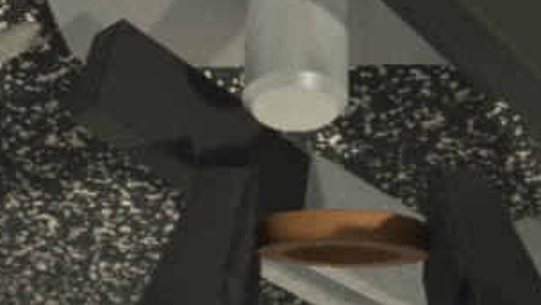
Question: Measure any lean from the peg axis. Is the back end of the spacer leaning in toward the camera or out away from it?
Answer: away
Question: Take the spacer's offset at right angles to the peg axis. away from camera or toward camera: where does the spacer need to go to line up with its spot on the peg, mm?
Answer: toward camera, 1 mm
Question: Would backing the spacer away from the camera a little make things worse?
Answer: Yes
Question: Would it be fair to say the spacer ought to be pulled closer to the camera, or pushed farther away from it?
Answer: pulled
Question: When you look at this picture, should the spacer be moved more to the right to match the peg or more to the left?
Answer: left
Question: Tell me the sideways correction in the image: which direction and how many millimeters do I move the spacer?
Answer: Left, 9 mm
